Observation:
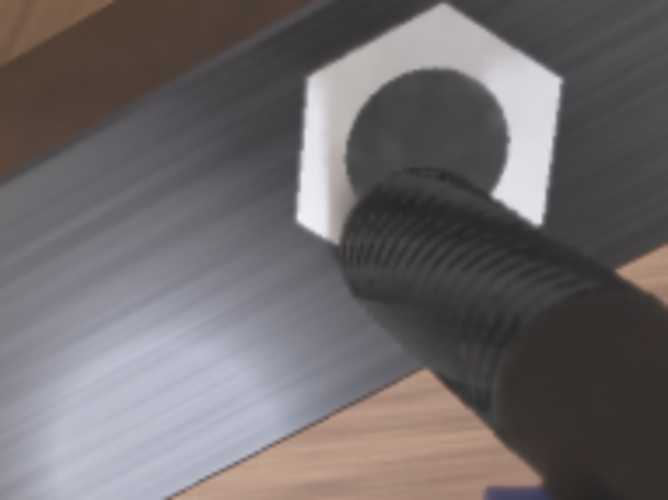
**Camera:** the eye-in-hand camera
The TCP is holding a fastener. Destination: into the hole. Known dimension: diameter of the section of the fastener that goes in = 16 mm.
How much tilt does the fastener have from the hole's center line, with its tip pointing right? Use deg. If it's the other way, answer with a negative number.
-4
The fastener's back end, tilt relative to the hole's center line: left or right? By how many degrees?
Right, 4°
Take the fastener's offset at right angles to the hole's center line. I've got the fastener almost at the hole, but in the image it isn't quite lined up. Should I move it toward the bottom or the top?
top
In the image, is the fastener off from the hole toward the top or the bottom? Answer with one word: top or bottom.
bottom
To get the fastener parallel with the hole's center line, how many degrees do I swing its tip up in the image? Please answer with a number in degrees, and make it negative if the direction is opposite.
0
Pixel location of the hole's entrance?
(427, 151)
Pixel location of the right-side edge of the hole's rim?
(509, 151)
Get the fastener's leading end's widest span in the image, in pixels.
151 px
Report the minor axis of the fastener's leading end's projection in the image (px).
133 px
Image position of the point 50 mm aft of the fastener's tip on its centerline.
(620, 405)
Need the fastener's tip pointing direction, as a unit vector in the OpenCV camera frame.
[-0.08, -0.39, 0.92]
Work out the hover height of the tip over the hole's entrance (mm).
2.9 mm
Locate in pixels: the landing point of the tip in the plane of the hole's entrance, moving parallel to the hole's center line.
(406, 236)
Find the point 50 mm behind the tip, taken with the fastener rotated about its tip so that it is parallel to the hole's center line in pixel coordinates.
(568, 408)
